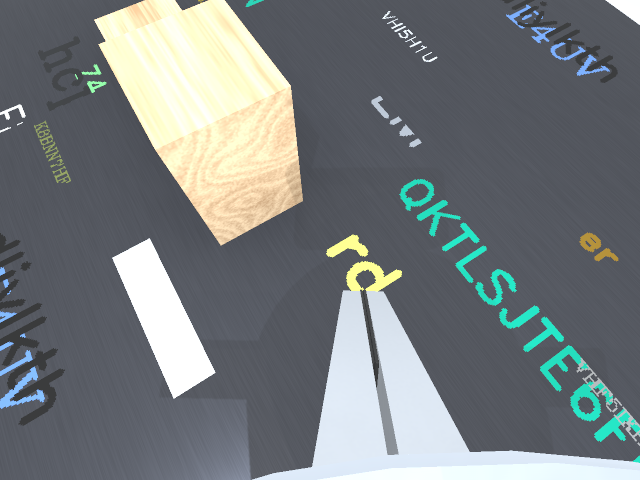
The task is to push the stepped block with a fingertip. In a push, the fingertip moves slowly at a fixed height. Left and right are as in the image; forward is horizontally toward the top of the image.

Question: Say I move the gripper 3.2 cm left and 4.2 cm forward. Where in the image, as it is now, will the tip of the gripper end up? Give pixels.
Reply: [255, 175]

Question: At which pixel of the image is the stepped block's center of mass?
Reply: [201, 112]

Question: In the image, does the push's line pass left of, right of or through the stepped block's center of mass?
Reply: Through it

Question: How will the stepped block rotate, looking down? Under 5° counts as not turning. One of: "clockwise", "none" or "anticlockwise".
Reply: none
